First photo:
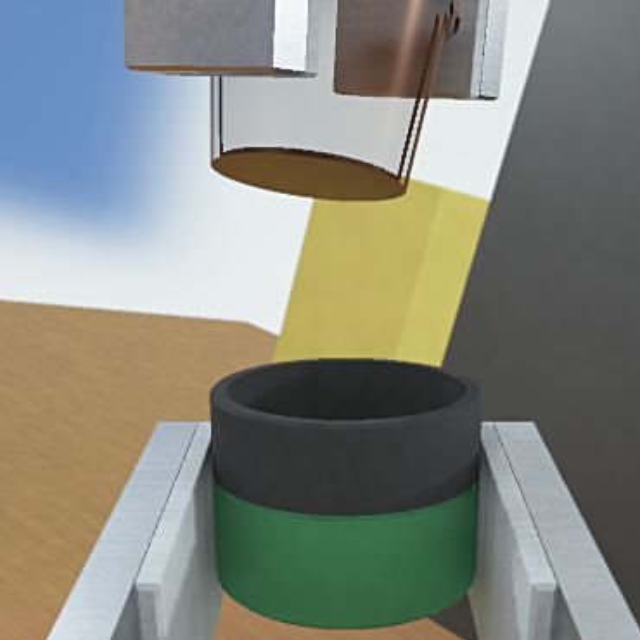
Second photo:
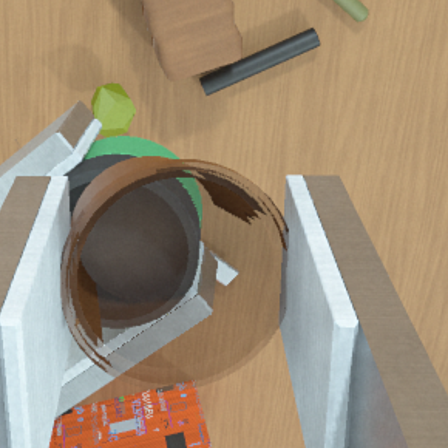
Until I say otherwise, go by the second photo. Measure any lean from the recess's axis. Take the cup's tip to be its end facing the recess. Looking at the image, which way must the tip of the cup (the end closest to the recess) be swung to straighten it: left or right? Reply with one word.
right
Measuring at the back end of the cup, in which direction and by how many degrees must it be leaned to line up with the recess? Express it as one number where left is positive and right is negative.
+14°
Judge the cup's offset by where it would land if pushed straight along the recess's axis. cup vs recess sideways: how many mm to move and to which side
4.8 mm, left
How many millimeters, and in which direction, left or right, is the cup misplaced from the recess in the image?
4.8 mm, right
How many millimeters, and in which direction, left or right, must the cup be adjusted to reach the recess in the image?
4.8 mm, left
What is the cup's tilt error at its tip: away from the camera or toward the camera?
The tip is off by 8° away from the camera.
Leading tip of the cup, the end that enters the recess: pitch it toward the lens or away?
Toward the lens
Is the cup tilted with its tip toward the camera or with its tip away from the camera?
It's tilted 8° with its tip away from the camera.
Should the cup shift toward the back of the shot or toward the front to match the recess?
Toward the back
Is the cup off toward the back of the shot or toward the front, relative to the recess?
Toward the front
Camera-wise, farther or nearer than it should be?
Nearer
